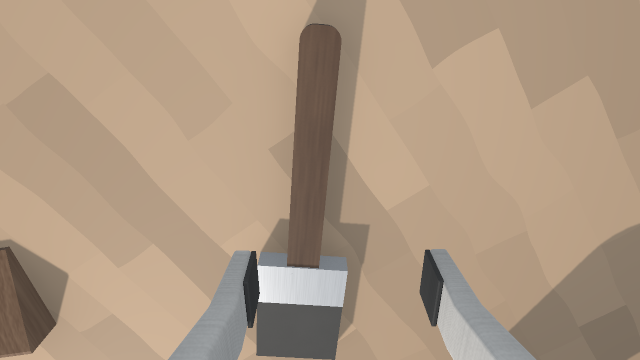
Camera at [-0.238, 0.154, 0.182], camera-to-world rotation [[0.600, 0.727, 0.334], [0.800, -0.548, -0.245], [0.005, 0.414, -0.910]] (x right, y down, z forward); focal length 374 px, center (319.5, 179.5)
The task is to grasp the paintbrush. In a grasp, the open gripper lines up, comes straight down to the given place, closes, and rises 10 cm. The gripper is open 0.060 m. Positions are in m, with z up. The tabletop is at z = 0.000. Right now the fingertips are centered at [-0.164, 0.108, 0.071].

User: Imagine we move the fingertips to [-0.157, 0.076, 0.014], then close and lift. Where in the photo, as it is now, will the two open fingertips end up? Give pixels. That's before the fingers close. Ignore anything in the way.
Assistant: [236, 241] and [349, 240]

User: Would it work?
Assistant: No
